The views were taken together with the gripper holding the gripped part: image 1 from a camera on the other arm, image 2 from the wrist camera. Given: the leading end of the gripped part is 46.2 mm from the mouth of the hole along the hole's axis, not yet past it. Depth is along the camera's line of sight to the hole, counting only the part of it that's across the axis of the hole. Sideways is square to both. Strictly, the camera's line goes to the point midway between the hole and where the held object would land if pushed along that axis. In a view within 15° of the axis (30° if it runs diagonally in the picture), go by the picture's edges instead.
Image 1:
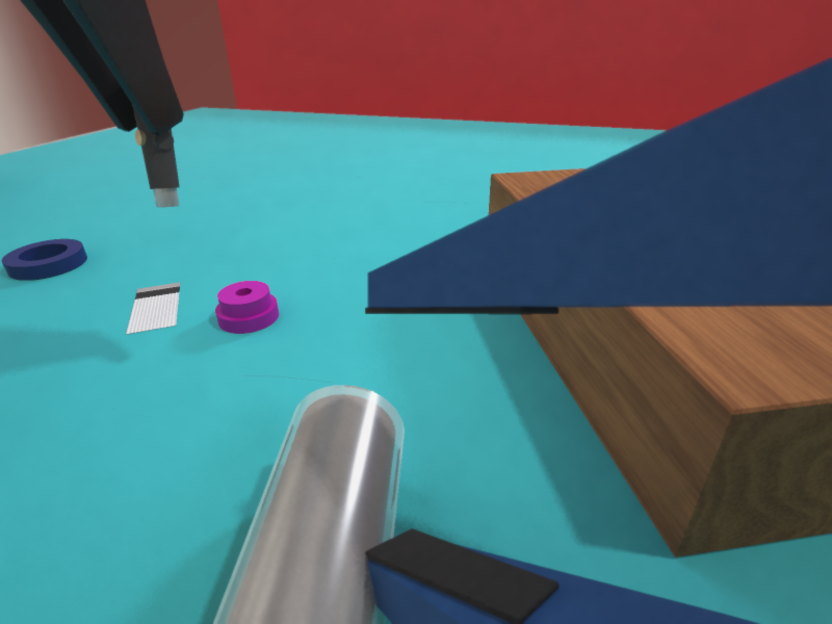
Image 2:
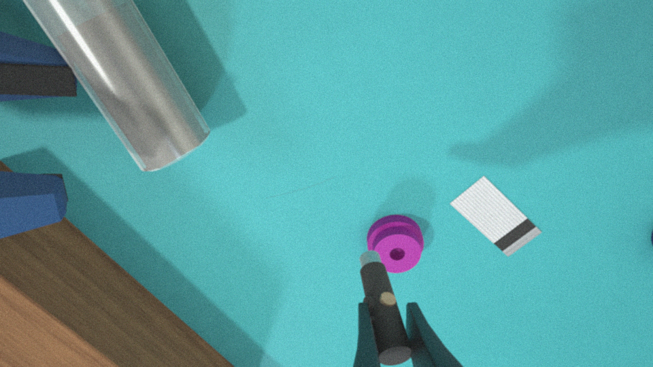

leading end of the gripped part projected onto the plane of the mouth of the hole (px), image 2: x=361, y=181
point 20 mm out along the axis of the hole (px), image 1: x=233, y=243
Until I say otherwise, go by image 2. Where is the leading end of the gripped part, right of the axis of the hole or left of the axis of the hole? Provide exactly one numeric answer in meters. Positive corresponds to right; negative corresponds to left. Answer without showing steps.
-0.009
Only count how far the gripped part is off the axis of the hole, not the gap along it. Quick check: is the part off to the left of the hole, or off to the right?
It's off to the left.
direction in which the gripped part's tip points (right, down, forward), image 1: [0.04, 0.96, 0.27]
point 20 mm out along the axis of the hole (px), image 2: x=403, y=287
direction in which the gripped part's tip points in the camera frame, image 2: [-0.13, -0.65, 0.75]
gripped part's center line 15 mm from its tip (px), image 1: x=158, y=149
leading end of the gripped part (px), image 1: x=168, y=206
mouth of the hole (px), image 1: x=243, y=292
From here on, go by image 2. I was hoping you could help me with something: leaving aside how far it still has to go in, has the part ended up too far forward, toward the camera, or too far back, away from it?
forward
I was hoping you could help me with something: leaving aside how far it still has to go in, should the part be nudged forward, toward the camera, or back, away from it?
back
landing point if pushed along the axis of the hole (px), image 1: x=206, y=346
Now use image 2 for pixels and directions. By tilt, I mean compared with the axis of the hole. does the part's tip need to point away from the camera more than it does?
yes
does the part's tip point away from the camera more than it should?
no
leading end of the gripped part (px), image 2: x=369, y=256
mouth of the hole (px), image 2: x=397, y=254
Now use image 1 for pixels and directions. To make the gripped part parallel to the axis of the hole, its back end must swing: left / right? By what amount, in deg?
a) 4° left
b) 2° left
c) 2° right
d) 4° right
a
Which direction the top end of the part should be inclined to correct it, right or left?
It should be inclined to the left.
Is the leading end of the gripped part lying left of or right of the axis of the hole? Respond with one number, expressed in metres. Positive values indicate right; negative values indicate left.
-0.016
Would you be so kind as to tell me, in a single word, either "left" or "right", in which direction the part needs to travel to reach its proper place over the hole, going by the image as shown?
right
